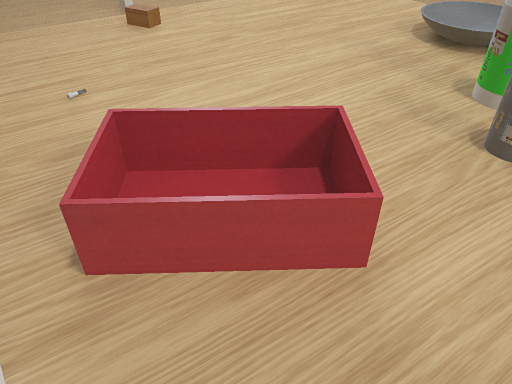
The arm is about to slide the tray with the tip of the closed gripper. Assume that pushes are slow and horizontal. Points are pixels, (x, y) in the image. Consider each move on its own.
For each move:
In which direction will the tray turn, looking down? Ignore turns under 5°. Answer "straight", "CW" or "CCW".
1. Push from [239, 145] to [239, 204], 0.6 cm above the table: CW
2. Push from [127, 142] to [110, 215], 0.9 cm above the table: CCW
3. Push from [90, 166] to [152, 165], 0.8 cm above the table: CW
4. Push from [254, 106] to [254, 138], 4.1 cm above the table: CW
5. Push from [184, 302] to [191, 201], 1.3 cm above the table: CW
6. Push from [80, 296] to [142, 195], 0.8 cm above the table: CW
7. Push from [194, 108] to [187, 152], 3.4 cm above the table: CCW
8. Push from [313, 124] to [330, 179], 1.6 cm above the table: CW
